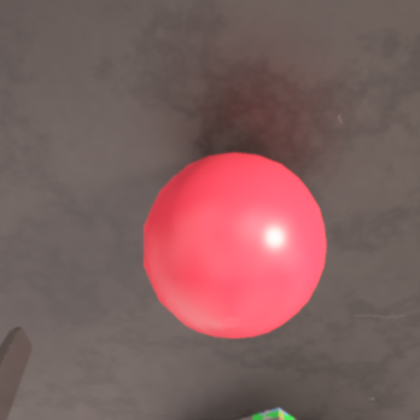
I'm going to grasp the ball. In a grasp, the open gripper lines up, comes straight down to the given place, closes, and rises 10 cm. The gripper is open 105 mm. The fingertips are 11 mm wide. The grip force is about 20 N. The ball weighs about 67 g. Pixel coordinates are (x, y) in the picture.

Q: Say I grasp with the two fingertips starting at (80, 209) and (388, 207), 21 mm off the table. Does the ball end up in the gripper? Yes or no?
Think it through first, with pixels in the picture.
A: Way in: clear.
The fingers overlap it by 39 mm from their tips.
Width at the pads: 59 mm
Once gripped, the pads press on it about 10° from head-on.
Weight: about 67 g
Center of mass: (235, 242), 7 mm horizontally from the middle of where it's gripped
The pads can hold that.
Answer: Yes
